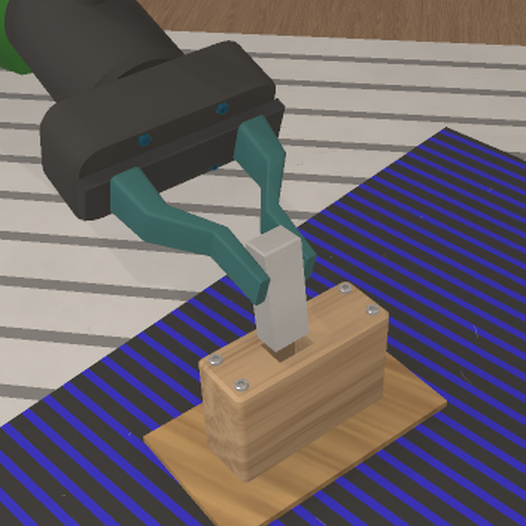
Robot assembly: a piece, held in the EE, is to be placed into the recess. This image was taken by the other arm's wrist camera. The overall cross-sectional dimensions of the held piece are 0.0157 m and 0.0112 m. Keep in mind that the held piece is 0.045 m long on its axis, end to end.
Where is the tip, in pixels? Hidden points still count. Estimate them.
(283, 336)

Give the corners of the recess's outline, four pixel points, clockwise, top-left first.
(260, 345), (294, 326), (314, 343), (279, 362)

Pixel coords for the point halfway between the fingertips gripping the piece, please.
(286, 280)

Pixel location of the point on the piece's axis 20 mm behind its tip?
(278, 294)

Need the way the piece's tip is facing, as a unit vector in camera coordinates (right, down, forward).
[0.10, 0.78, 0.62]

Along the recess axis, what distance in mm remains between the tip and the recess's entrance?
5.0 mm

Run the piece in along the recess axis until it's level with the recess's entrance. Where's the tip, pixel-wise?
(283, 346)

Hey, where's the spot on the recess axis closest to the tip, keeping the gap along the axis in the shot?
(287, 334)

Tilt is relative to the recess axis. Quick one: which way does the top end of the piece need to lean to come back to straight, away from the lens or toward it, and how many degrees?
Toward the lens, 3°

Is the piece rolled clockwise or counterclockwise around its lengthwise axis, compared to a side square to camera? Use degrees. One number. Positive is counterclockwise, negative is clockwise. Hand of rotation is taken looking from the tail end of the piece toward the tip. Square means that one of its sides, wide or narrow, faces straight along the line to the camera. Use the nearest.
33
